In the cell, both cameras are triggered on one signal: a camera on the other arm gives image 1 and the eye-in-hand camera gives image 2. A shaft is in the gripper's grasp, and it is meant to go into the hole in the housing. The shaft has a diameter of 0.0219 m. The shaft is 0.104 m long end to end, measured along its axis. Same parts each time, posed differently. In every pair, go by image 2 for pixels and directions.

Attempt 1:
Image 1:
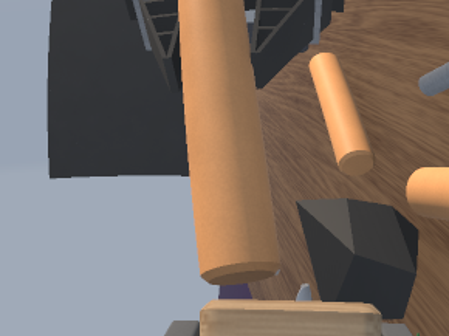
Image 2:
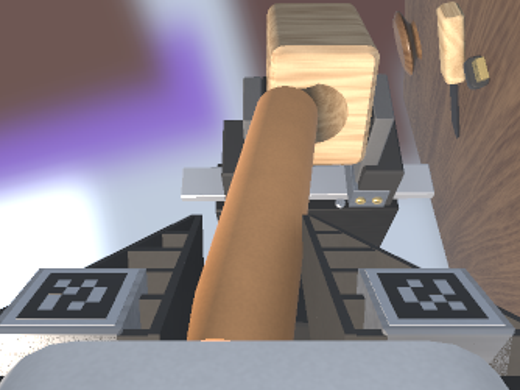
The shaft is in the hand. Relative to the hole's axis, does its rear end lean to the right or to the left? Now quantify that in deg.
9° left

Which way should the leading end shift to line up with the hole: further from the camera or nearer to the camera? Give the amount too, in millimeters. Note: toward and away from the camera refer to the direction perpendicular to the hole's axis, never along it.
8 mm further

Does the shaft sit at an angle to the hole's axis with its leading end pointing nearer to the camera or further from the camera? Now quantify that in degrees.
2° further
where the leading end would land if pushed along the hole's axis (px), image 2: (285, 99)
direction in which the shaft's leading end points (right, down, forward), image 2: [0.16, -0.54, 0.83]

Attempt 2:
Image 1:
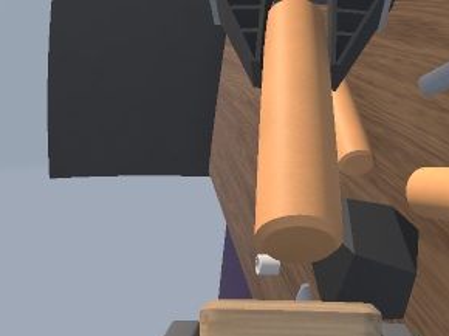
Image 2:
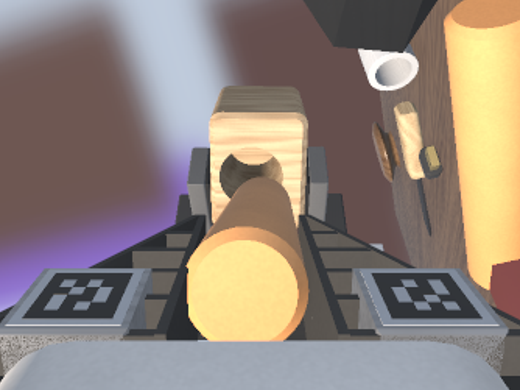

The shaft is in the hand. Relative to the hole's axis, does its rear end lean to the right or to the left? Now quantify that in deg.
2° left

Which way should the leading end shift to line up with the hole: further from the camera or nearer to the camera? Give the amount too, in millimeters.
5 mm nearer

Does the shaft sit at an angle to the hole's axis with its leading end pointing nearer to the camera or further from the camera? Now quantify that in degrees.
18° further
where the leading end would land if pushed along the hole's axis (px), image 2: (261, 188)
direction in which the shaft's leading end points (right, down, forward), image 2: [0.05, -0.03, 1.00]
